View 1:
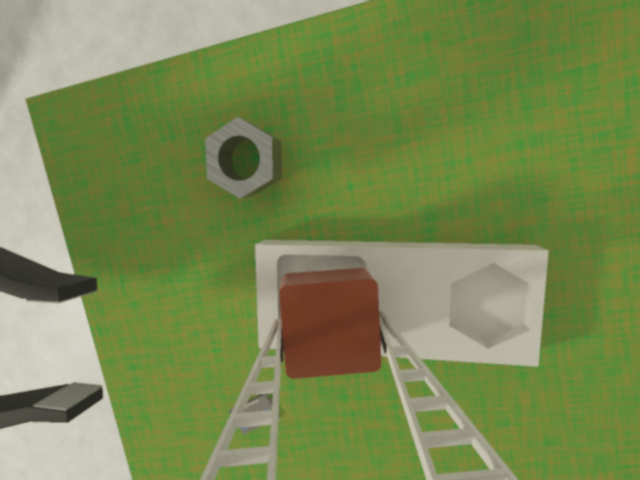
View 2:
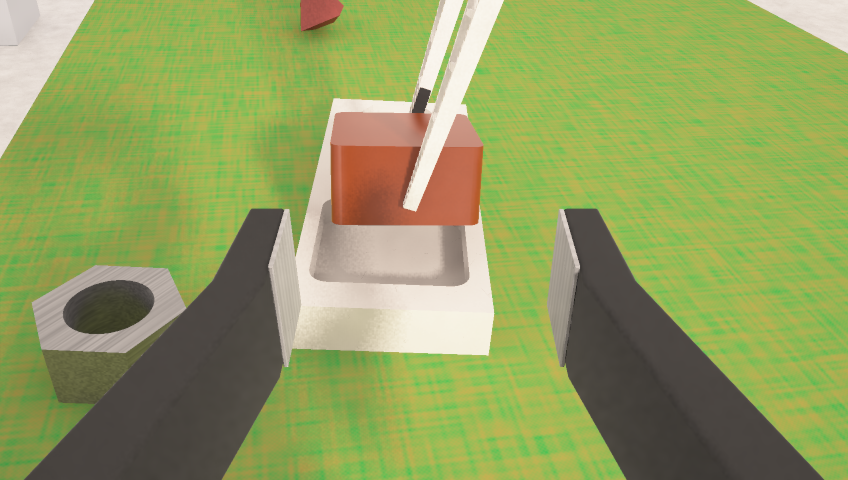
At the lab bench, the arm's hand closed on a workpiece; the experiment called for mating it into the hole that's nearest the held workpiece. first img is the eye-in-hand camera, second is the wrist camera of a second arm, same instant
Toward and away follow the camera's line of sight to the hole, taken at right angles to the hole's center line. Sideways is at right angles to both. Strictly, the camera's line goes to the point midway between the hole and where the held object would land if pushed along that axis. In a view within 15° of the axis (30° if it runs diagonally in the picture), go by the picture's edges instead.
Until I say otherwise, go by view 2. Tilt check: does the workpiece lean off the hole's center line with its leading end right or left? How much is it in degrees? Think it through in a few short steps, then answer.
Leading end at [402, 201]
20 mm back along its center line: [403, 144]
If it were straight, that would be at [404, 148]
The difference has a component of 1.0 px left
At about 3.02 px/mm, that's 1.0 / 3.02 = 0.3 mm
Its rear end leans asin(0.3 / 20) = 1° that way, so its leading end points right
Answer: right, 1°
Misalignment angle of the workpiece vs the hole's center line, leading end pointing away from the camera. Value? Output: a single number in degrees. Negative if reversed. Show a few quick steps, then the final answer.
Leading end at [402, 201]
20 mm back along its center line: [403, 144]
If it were straight, that would be at [404, 148]
The difference has a component of 5.6 px farther from the camera
At about 1.36 px/mm, that's 5.6 / 1.36 = 4.1 mm
Its rear end leans asin(4.1 / 20) = 12° that way, so its leading end points closer to the camera
Answer: -12
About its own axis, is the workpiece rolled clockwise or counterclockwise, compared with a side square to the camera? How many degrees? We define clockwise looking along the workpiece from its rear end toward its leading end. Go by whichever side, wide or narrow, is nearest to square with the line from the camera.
counterclockwise, 3°
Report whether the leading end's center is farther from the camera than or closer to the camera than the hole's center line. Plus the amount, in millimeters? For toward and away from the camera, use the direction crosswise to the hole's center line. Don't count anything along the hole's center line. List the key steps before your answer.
View 2: leading end at [402, 201], hole at [391, 238]
View 1: leading end at [327, 312], hole at [321, 299]
Let g be the gap along the axis, d the offset away from view 2's camera, and s the offset to the right in view 2
s ≈ 3.4 mm
In view 2 it looks 13.0 mm out along the axis: 0.83 g + 0.56 d = 13.0
In view 1 it looks 6.6 mm across the axis (right is positive): 0.89 d + 0.45 s = 6.6
Solving: g = 11.8 mm, d = 5.7 mm
Answer: farther, 5.7 mm
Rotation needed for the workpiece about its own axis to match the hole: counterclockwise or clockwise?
clockwise
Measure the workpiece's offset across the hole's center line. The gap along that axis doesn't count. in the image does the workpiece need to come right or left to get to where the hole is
left
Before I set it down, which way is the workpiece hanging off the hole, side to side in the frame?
Right
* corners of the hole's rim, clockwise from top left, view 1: [276, 254], [366, 256], [365, 344], [278, 339]
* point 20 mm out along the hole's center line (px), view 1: [314, 310]
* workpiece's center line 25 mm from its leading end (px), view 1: [331, 329]
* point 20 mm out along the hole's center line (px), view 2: [393, 188]
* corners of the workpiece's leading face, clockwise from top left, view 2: [336, 179], [462, 181], [480, 225], [331, 225]
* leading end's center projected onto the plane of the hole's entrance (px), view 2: [401, 229]
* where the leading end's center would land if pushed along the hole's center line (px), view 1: [330, 305]
